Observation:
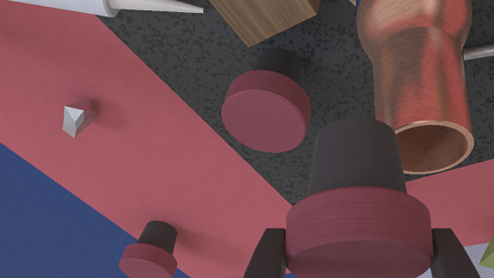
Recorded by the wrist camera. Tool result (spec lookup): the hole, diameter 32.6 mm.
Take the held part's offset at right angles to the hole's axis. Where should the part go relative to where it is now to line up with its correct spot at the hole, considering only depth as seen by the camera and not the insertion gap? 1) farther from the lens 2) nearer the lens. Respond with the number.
1

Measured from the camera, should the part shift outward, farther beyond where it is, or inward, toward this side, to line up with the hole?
Outward

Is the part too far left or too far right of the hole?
left

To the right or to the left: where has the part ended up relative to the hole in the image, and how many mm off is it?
To the left, 24.3 mm
